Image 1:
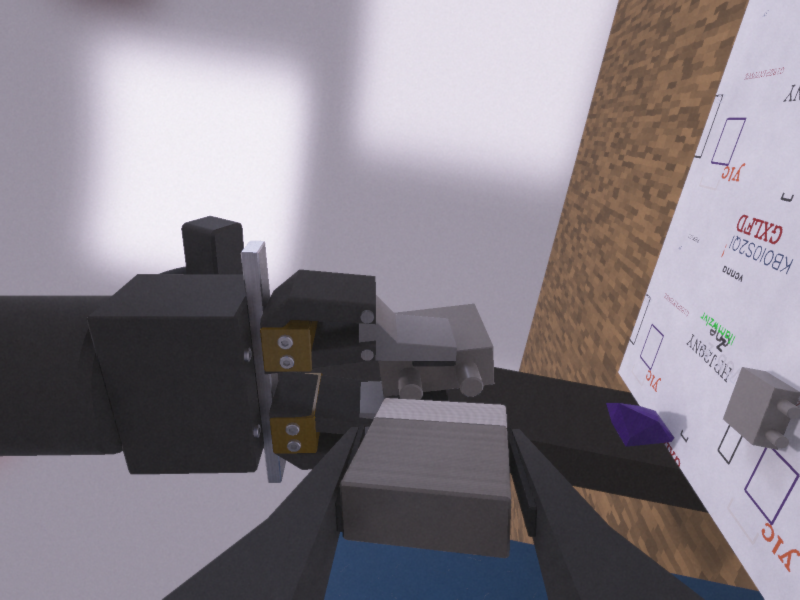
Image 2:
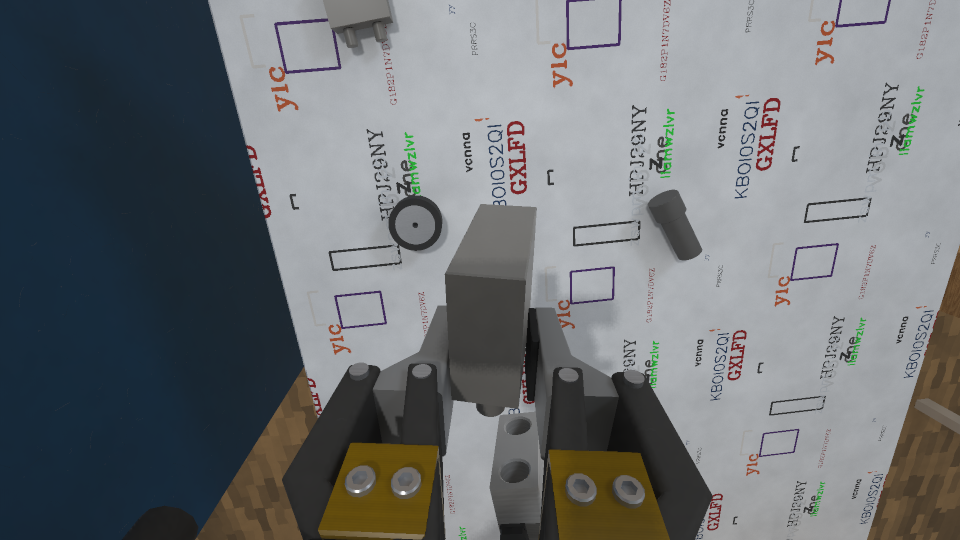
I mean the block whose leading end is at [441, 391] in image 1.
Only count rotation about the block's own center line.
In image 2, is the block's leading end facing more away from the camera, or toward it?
away

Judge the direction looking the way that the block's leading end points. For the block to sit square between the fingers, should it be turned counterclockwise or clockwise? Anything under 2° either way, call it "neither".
counterclockwise
